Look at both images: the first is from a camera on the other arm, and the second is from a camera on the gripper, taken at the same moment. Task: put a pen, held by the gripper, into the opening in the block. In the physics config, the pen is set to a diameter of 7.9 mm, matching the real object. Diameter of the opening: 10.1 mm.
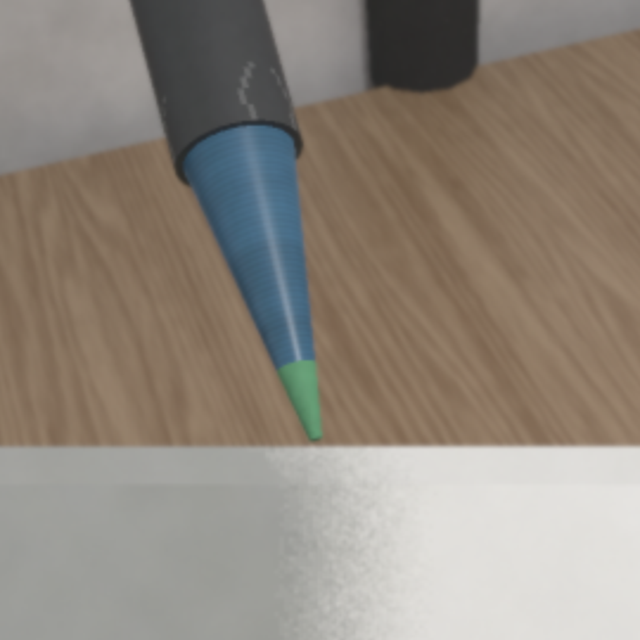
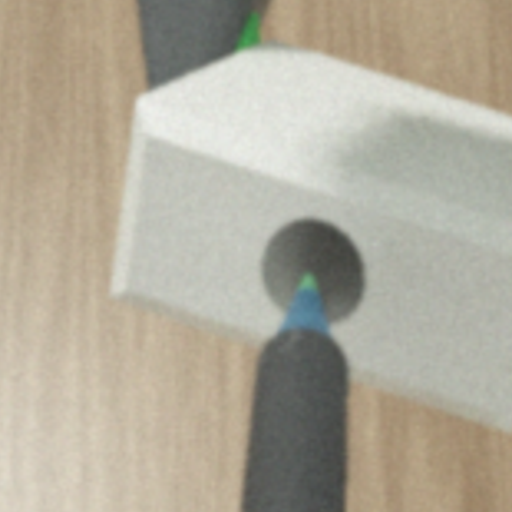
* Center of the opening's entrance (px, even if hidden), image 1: [313, 459]
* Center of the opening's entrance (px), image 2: [313, 275]
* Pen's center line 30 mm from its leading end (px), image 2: [297, 447]
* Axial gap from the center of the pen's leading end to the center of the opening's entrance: 0.0012 m
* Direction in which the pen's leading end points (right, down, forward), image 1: [0.26, 0.96, -0.09]
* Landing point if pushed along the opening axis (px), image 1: [315, 459]
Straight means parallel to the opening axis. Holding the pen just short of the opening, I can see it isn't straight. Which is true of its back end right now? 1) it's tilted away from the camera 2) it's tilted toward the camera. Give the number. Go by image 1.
1
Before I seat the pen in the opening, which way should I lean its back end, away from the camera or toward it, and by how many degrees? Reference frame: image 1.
Toward the camera, by 8 degrees.
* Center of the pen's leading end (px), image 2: [308, 278]
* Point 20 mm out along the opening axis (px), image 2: [249, 336]
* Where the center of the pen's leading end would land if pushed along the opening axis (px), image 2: [312, 275]
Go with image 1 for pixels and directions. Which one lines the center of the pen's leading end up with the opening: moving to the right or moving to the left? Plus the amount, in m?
Left, 0.0001 m
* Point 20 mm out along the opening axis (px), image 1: [313, 113]
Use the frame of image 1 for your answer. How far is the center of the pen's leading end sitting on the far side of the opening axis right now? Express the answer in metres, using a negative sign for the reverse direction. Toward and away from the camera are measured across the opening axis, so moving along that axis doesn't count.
0.0000
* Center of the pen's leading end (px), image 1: [315, 439]
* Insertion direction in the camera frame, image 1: [0.00, 1.00, 0.03]
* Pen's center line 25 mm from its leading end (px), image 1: [209, 47]
